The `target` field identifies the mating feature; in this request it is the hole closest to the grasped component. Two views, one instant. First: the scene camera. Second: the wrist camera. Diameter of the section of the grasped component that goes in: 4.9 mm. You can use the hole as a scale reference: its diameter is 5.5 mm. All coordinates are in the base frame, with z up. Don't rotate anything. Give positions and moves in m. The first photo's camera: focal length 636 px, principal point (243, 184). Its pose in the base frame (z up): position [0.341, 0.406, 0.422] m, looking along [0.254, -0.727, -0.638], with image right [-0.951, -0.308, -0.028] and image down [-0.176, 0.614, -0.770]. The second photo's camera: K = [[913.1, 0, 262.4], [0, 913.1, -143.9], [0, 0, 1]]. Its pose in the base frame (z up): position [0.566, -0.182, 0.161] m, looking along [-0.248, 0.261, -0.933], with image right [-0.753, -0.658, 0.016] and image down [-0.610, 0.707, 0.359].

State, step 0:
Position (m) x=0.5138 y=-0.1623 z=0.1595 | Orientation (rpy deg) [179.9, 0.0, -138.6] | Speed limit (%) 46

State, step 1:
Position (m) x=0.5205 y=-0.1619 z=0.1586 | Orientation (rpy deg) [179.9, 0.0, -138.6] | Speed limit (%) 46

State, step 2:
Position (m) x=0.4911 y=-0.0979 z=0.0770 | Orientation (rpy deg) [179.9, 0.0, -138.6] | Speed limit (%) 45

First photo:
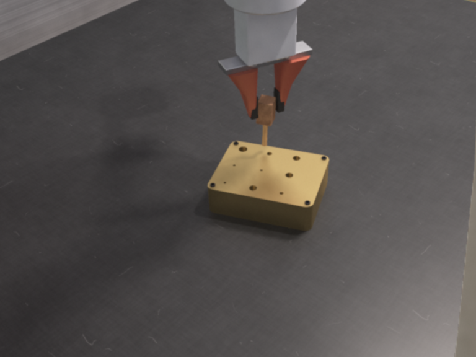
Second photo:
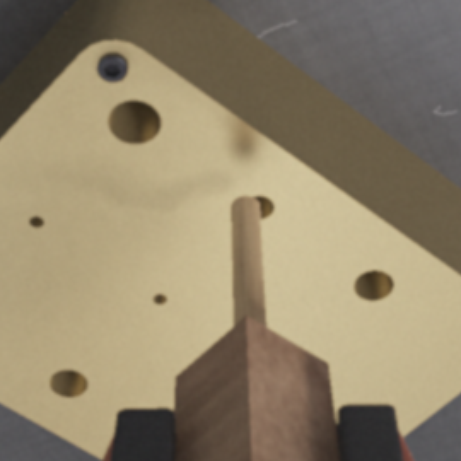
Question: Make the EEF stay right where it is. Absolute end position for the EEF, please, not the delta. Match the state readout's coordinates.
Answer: x=0.4911 y=-0.0979 z=0.0770
